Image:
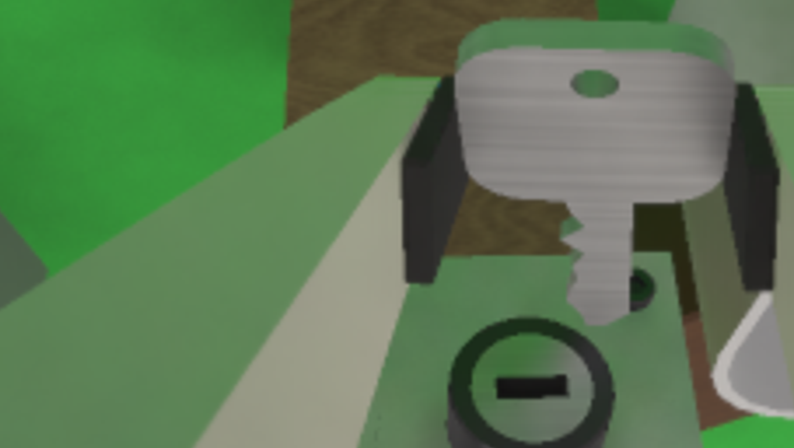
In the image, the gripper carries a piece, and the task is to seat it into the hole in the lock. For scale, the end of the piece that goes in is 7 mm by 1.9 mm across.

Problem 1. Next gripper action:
Tilt the piece's back end 6° right and 4° farther from the camera, pivoting on its tip. Roll it 7° counterclockwise, as seen from its back end. Shift the piece 5.4 mm left and 9.1 mm closer to the camera. Then slide it straight in.
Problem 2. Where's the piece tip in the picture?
(596, 317)
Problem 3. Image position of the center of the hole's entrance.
(532, 387)
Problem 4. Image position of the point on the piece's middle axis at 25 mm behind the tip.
(595, 200)
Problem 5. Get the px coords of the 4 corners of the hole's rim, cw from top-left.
(494, 377), (567, 375), (569, 397), (496, 399)
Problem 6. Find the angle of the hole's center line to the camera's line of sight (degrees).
26
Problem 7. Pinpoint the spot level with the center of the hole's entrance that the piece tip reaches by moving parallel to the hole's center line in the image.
(594, 325)
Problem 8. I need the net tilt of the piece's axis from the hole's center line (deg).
7
